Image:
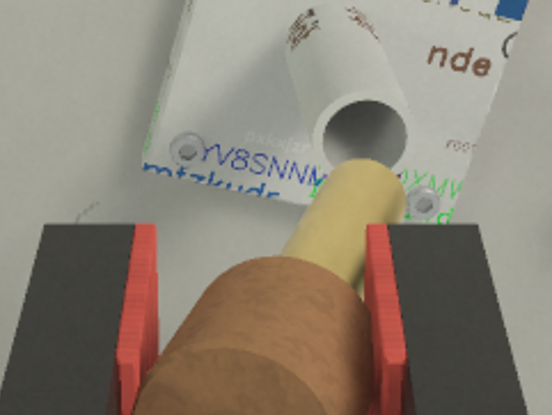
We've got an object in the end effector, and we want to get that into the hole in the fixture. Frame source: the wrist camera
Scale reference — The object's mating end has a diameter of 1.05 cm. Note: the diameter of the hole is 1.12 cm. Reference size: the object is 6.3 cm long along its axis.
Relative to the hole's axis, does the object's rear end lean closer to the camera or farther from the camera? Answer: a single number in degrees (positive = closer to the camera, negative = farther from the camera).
12
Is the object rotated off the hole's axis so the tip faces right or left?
Right
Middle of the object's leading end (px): (363,200)
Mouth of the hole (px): (364,139)
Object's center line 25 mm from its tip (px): (322,277)
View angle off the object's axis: 22 degrees
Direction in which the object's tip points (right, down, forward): [0.23, -0.25, 0.94]
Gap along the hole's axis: 17.3 mm
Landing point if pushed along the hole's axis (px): (343,141)
